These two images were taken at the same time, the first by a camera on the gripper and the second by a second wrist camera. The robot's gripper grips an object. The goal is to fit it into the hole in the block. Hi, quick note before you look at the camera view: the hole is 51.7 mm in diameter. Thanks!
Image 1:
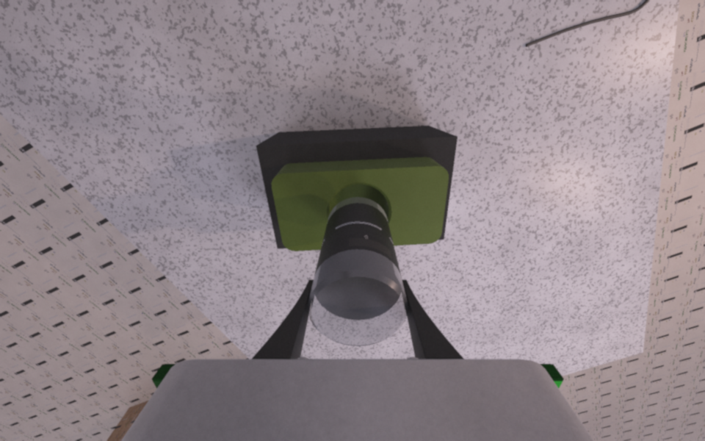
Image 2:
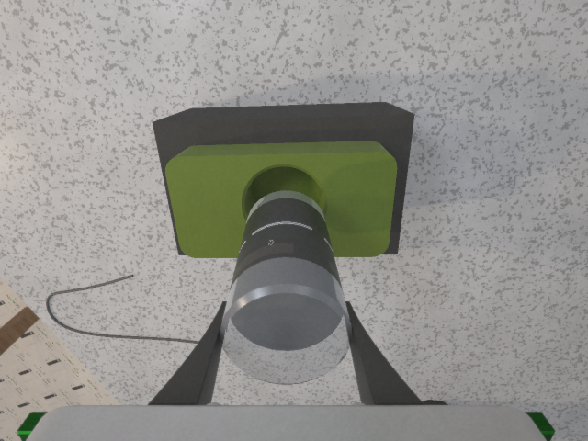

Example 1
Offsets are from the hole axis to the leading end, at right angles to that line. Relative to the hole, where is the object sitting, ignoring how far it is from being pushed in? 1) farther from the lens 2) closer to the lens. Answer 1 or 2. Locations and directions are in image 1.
2

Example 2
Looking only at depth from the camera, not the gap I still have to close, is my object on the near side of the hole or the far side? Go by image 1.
It's on the near side.

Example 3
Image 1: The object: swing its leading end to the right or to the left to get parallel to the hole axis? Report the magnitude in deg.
3° left

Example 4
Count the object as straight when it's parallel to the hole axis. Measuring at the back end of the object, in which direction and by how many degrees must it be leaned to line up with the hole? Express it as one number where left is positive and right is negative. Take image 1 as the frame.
-3°
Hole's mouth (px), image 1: (359, 213)
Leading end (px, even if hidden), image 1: (357, 224)
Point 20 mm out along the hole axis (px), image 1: (360, 224)
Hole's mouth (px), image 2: (284, 206)
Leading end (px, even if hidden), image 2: (286, 226)
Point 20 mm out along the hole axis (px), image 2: (282, 219)
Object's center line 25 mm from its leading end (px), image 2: (286, 247)
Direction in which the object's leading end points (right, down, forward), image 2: [0.00, -0.44, 0.90]
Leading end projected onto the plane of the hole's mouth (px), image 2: (287, 210)
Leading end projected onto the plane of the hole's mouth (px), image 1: (356, 211)
